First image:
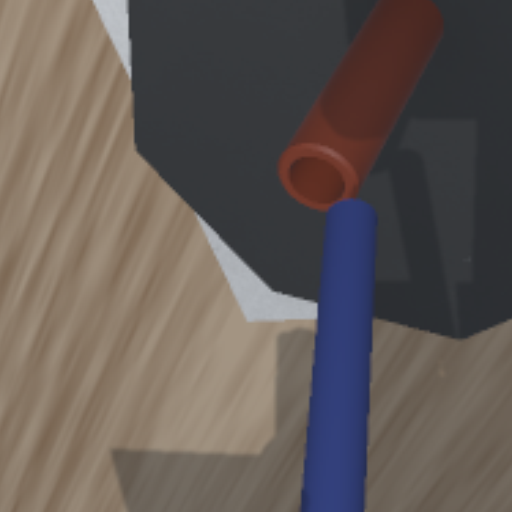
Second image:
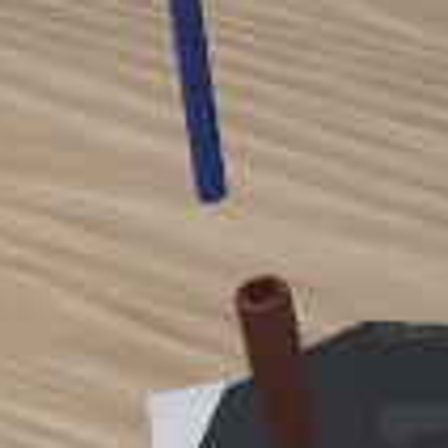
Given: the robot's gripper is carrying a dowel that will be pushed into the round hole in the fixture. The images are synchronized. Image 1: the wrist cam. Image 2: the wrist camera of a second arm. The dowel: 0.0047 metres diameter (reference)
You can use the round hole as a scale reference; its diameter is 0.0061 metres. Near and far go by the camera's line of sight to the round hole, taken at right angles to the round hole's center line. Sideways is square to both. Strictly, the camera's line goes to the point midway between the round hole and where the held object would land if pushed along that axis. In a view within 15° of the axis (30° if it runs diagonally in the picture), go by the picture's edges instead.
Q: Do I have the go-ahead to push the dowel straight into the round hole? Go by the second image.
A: No. Swing the dowel's tail end 5° to the left and 16° toward the viewer, pivoting on its tip. Move the dowel 4 mm to the right and 10 mm toward the viewer. Then slide it straight in.
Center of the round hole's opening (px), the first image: (316, 180)
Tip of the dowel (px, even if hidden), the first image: (351, 213)
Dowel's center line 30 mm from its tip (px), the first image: (335, 470)
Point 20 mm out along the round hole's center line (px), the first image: (238, 315)
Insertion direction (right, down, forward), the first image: [0.20, -0.56, 0.81]
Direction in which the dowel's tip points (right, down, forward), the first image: [-0.10, -0.57, 0.82]
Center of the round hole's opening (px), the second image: (261, 291)
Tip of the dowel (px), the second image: (212, 199)
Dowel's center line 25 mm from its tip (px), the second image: (190, 41)
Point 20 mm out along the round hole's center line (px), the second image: (237, 186)
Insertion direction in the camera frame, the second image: [0.08, 0.77, 0.64]
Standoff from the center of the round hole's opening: 12 mm
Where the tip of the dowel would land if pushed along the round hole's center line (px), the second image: (227, 259)
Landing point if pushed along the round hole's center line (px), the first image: (391, 138)
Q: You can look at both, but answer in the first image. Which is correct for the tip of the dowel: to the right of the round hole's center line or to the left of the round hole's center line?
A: Right
